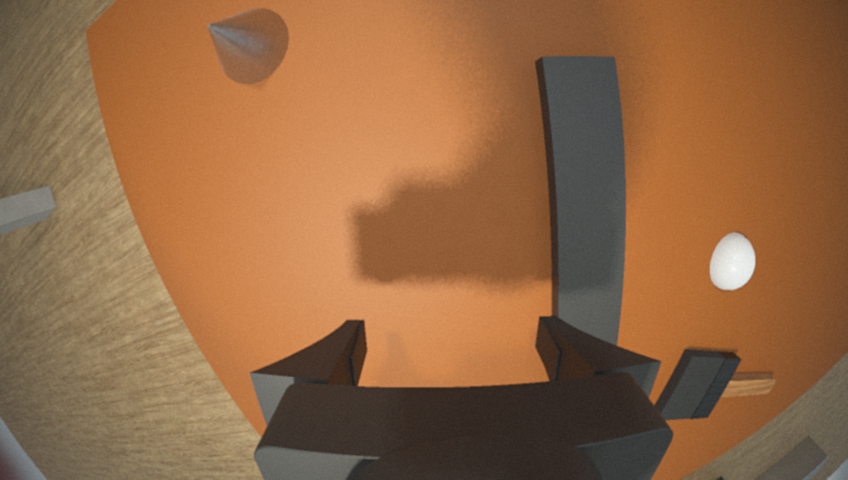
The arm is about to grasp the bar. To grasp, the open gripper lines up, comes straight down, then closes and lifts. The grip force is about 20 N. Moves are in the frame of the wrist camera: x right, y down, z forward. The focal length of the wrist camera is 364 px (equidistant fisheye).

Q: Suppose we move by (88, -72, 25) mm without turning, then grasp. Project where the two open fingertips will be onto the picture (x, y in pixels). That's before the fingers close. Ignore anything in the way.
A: (537, 188) and (658, 192)

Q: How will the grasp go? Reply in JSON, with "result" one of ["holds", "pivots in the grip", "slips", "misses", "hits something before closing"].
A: {"result": "holds"}
